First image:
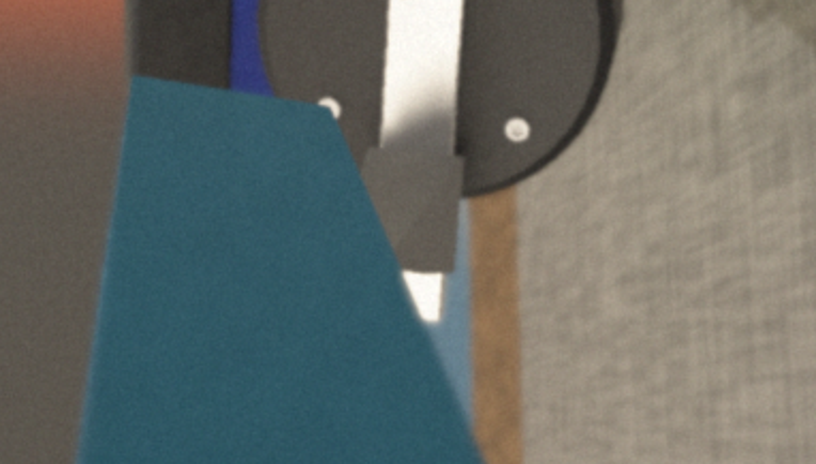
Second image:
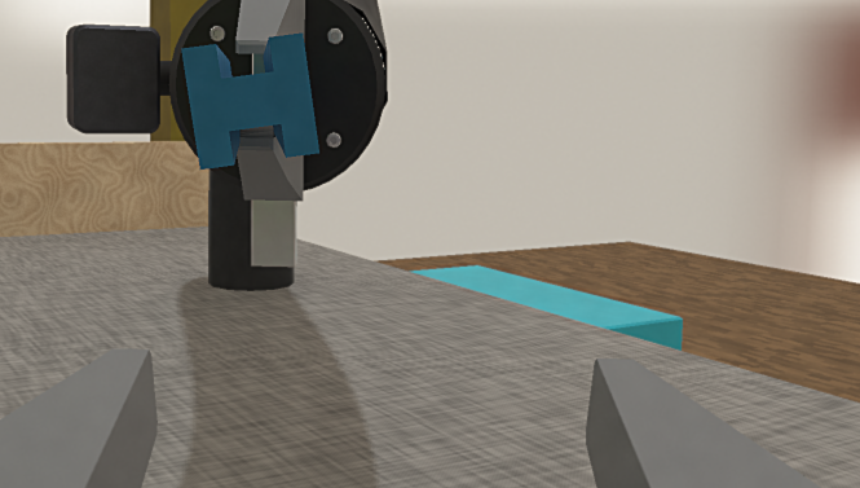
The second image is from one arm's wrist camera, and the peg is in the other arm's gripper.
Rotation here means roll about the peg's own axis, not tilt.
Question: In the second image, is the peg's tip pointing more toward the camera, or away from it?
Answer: Toward
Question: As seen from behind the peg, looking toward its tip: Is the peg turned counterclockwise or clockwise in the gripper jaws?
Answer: Clockwise
